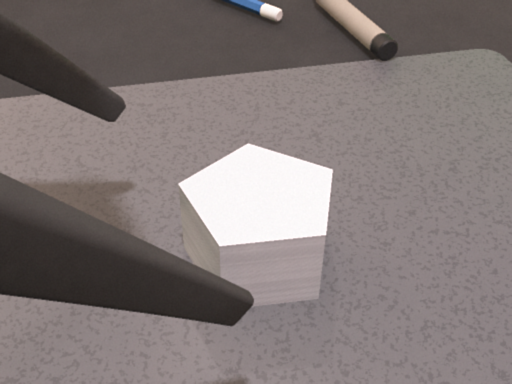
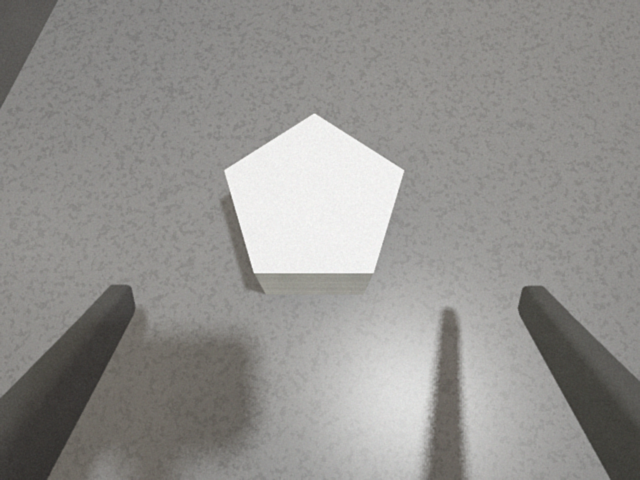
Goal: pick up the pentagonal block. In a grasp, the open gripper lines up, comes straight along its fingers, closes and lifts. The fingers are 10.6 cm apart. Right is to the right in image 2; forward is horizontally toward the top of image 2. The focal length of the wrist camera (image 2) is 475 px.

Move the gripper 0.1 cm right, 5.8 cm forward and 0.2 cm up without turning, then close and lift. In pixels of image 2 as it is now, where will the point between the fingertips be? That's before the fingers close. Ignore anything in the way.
(329, 109)

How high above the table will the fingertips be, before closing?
5.3 cm

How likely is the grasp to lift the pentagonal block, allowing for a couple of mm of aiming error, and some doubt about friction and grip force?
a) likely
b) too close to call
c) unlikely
c
